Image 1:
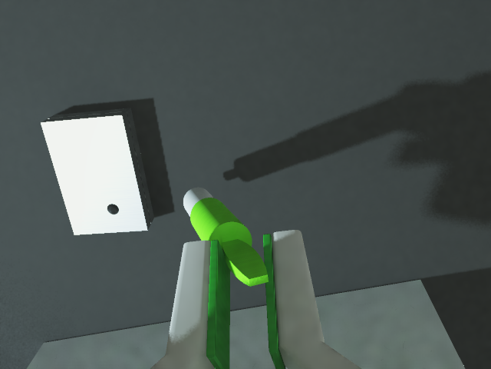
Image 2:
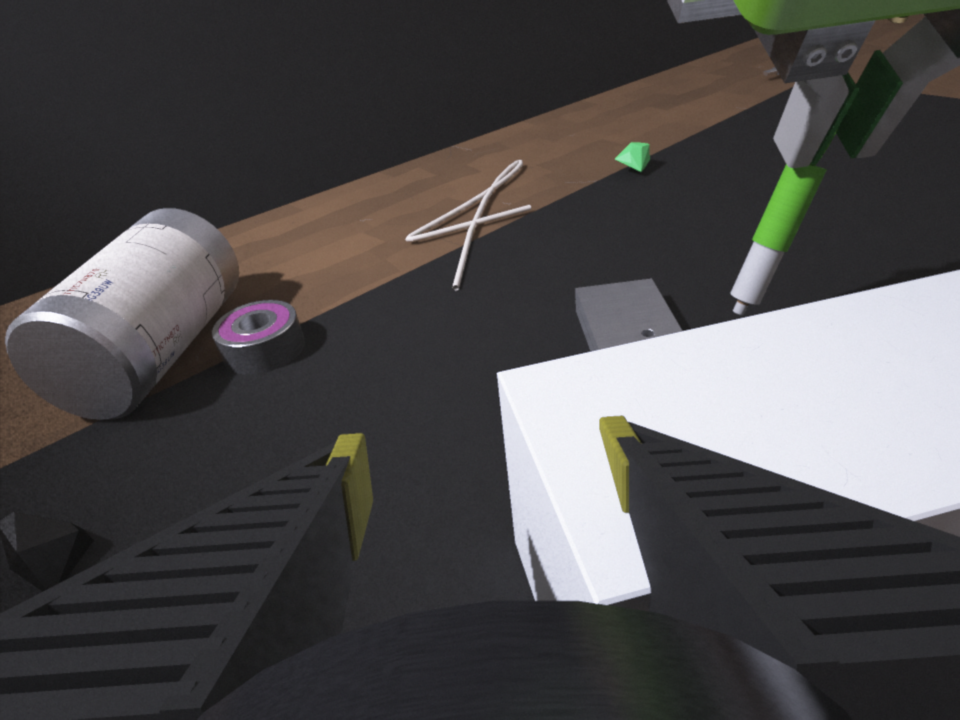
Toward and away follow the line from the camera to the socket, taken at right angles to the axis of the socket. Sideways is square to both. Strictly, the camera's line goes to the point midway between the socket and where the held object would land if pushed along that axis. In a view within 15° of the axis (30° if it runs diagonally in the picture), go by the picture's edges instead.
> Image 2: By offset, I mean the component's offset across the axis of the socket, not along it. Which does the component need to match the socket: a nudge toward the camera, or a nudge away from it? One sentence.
It needs a nudge toward the camera.
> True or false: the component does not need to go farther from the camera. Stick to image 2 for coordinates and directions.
True
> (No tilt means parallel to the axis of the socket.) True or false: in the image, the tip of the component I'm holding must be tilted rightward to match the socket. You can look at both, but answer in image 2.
True
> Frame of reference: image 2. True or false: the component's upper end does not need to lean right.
true
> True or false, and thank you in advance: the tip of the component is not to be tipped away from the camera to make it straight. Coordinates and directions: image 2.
False
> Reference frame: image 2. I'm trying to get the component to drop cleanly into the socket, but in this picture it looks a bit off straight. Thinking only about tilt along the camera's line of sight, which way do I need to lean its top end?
Toward the camera
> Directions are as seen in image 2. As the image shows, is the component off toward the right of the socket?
Yes
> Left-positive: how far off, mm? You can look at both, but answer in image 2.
-30.1 mm
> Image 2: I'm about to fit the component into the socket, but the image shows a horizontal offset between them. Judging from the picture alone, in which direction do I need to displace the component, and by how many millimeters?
Left, 30.1 mm.
